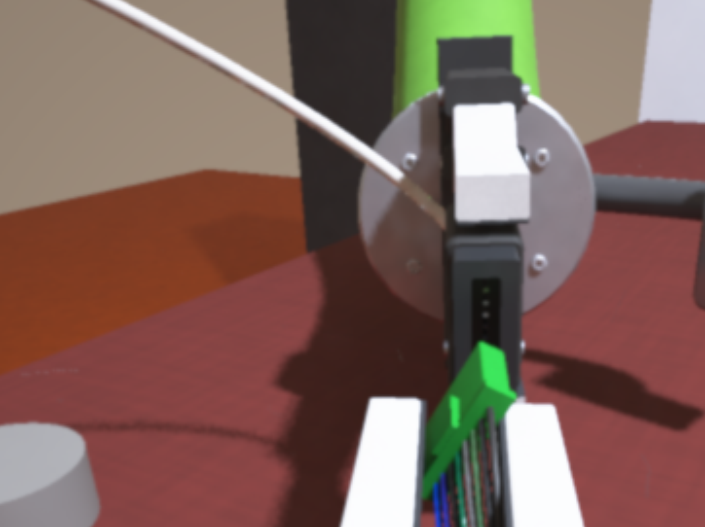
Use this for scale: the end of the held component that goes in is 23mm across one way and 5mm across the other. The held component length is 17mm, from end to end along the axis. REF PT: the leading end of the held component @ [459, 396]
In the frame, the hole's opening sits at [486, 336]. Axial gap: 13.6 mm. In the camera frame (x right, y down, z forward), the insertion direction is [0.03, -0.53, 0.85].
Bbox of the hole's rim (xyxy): [471, 277, 501, 390]
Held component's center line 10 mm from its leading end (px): [461, 426]
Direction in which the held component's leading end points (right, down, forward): [0.02, -0.56, 0.83]
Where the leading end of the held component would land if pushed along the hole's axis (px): [459, 362]

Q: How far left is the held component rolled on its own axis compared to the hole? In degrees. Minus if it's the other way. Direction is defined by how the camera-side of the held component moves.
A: -30

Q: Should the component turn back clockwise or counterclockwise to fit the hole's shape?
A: counterclockwise

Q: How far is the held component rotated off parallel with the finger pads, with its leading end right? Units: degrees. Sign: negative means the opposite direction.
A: -1

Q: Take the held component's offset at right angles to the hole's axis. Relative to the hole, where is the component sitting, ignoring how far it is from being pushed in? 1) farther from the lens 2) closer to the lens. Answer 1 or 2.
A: 1

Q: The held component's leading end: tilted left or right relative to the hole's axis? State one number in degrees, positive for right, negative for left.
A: -1

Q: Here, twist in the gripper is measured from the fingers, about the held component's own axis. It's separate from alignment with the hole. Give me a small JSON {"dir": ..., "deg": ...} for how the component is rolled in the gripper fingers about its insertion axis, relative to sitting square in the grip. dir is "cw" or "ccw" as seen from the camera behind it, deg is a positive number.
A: {"dir": "cw", "deg": 26}

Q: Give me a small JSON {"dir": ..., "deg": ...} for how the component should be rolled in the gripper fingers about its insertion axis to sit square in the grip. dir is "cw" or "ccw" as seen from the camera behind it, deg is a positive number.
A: {"dir": "ccw", "deg": 26}

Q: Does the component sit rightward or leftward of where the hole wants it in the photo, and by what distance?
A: Leftward, 5.6 mm

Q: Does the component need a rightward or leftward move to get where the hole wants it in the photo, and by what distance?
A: Rightward, 5.6 mm
